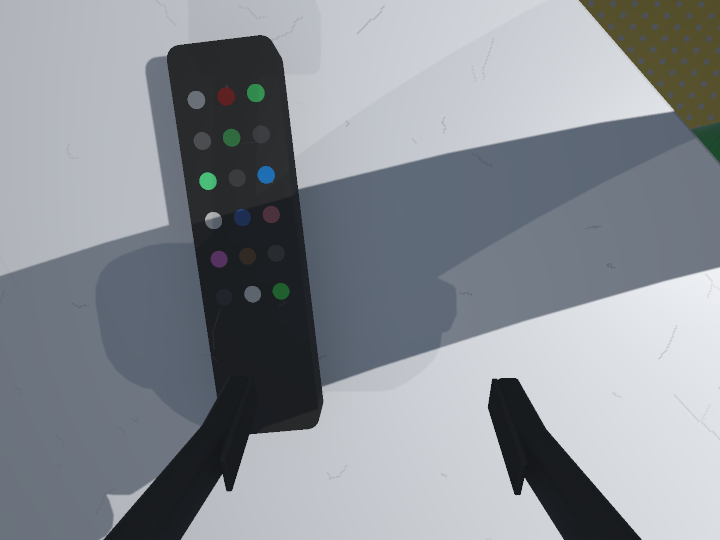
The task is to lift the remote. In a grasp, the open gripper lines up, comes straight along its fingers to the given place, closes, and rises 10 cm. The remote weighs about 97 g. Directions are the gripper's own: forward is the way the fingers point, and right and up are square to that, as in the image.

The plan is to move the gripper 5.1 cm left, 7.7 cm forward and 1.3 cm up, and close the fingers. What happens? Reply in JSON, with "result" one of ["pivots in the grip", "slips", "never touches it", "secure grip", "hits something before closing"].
{"result": "secure grip"}

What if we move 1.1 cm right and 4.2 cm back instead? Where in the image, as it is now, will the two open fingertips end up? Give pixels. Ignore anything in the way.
(264, 529) and (590, 534)
